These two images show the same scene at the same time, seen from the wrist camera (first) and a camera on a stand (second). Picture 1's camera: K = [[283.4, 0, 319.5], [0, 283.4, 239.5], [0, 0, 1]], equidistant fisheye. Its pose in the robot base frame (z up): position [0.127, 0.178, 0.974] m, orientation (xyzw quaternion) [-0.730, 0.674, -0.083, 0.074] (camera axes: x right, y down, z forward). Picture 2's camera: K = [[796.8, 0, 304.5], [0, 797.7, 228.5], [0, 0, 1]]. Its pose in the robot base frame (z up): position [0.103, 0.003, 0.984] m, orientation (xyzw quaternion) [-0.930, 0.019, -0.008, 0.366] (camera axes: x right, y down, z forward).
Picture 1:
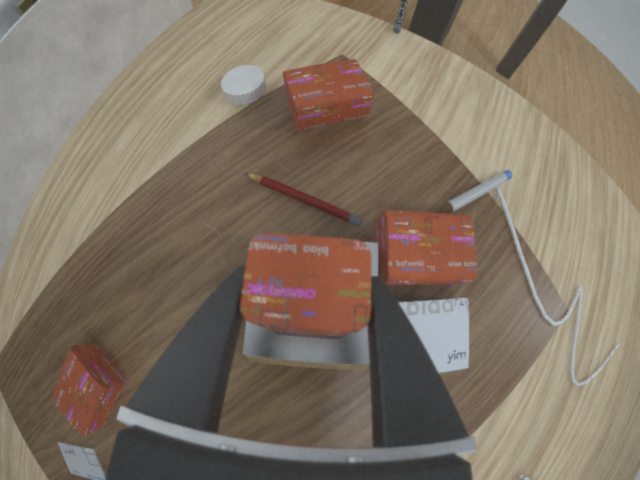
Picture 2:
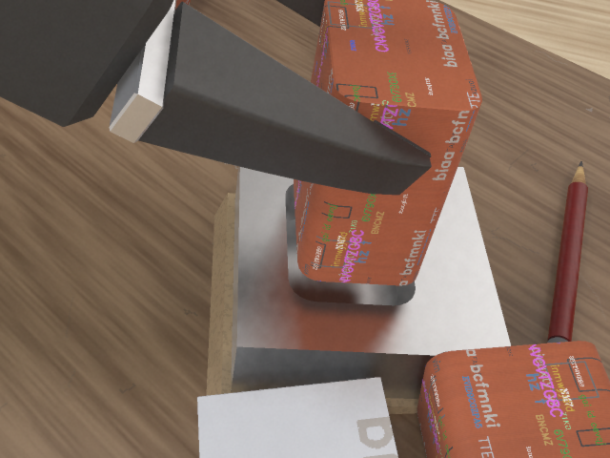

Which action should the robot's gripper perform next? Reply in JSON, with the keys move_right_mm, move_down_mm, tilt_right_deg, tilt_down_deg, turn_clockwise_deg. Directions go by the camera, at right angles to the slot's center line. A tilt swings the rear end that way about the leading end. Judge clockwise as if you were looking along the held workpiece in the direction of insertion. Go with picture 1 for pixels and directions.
{"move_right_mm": 0.0, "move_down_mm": 0.4, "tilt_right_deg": 0, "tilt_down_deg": 0, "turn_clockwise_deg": 0}
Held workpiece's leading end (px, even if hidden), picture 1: (309,304)
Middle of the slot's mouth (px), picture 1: (309,306)
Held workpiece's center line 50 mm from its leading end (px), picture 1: (307,289)
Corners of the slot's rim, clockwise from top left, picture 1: (272,272), (351,278), (348,339), (265,333)
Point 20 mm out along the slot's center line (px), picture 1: (309,301)
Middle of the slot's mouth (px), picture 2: (347,239)
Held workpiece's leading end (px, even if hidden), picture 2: (352,224)
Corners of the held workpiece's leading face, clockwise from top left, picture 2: (293,168), (398,176), (419,286), (299,280)
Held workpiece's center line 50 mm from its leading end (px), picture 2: (385,101)
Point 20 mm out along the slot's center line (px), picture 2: (359,196)
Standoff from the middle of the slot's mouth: 0.007 m
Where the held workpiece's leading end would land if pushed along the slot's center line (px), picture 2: (348,239)
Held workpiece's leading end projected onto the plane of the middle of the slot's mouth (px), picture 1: (309,305)
